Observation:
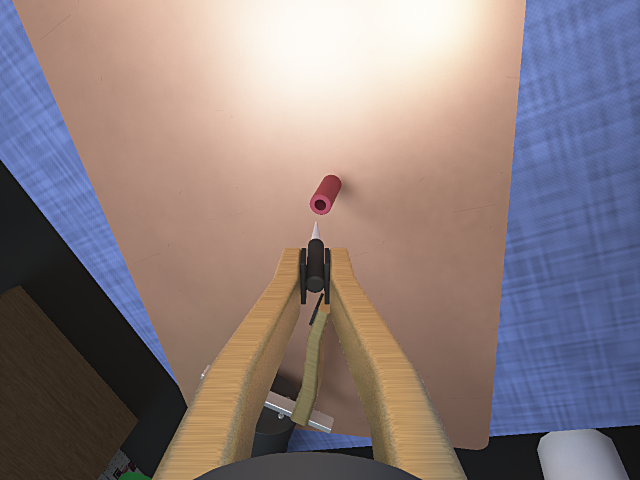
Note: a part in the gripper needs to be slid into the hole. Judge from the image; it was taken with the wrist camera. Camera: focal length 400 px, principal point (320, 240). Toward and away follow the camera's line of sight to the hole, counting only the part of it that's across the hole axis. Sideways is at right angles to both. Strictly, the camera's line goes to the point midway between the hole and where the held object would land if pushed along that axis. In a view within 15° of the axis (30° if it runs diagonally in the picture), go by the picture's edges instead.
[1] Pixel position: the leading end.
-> (316, 222)
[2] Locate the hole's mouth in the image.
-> (320, 205)
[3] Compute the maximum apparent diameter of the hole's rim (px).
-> 12
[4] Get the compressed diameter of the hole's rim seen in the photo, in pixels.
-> 11
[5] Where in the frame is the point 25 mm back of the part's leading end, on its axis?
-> (316, 239)
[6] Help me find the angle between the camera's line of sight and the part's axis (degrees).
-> 22
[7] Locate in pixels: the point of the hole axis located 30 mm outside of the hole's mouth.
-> (308, 226)
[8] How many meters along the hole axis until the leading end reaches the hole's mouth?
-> 0.0121 m
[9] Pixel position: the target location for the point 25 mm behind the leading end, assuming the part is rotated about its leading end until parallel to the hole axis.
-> (306, 242)
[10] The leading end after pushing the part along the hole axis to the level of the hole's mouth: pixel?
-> (320, 213)
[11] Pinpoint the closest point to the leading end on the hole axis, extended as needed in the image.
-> (315, 213)
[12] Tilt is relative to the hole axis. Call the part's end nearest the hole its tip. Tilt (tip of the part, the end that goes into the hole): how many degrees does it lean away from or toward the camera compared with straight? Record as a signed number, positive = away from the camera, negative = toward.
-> 10°
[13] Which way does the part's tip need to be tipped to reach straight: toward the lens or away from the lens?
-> Toward the lens, by 10°.
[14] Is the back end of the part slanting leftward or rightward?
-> It slants rightward.
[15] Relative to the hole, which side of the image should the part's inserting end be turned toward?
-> Right
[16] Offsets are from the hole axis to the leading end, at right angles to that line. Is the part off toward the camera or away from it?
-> away
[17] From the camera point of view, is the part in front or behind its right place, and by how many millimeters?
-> Behind, 5.4 mm
